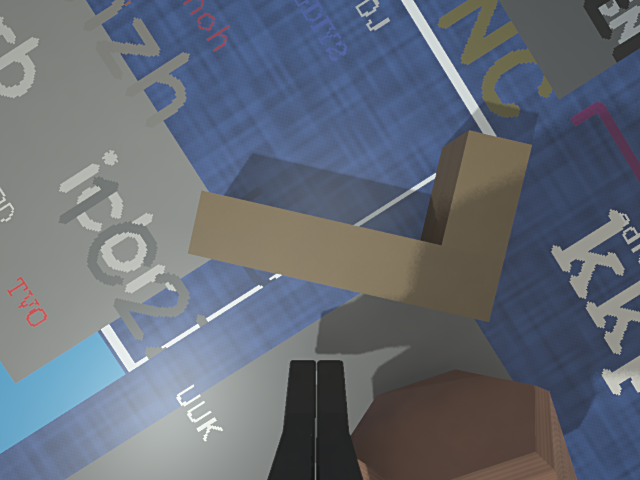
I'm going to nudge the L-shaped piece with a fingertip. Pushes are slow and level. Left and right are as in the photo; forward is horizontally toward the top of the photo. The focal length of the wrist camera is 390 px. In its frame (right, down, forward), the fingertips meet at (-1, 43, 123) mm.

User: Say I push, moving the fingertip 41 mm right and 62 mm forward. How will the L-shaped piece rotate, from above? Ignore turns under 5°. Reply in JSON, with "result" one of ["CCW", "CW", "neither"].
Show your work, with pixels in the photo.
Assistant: The push goes from (316, 376) to (447, 178).
In the photo, it goes mostly up.
The center of mass is at (378, 238).
The push's line passes right of the center of mass.
Pushing up, right of the center of mass, turns it counterclockwise.
Answer: {"result": "CCW"}
